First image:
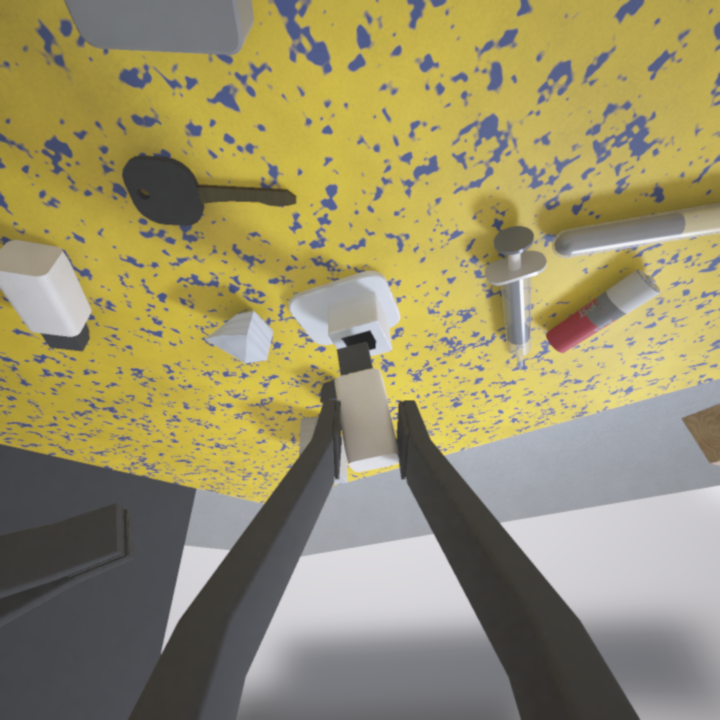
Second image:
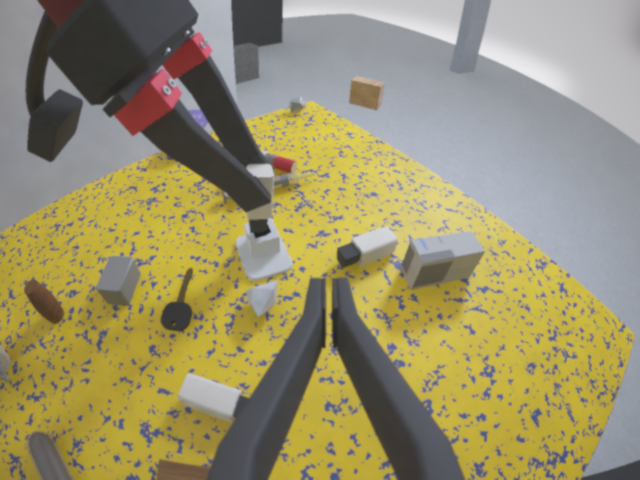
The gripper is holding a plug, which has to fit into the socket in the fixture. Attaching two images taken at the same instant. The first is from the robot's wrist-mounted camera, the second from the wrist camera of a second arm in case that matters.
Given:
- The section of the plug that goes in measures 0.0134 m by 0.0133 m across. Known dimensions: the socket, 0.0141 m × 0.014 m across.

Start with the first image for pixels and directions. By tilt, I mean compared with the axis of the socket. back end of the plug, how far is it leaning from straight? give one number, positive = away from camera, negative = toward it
+5.6°

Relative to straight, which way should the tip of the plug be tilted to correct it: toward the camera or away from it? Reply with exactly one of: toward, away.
away

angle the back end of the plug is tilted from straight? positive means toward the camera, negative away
-5.6°

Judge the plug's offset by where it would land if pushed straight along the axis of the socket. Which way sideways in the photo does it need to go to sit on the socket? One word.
right

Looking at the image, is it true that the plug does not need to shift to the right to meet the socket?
No

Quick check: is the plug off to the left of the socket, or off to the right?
It's off to the left.

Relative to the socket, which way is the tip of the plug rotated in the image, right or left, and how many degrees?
Left, 6.5 degrees

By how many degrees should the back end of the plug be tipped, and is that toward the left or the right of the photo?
6.5°, toward the left.

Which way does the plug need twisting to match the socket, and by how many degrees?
Counterclockwise, 9.2°

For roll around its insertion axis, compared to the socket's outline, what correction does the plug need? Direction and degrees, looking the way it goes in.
Counterclockwise 9.2°

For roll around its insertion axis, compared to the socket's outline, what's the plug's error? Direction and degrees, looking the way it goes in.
Clockwise 9.2°

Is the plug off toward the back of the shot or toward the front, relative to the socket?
Toward the front

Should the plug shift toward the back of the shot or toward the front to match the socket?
Toward the back

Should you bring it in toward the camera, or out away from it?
Out away from it
